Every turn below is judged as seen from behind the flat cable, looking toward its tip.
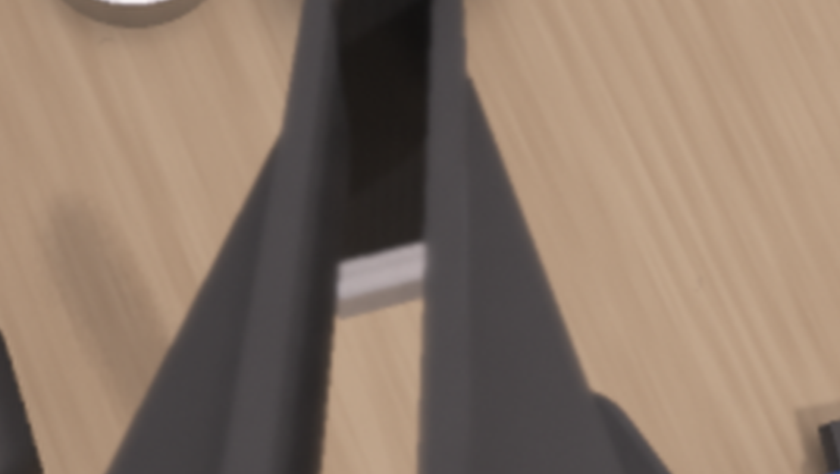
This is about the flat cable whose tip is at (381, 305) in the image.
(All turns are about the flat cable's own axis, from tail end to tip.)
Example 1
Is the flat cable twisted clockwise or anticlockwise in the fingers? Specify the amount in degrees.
Anticlockwise, 18°
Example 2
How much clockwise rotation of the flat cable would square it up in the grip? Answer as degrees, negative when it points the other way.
18
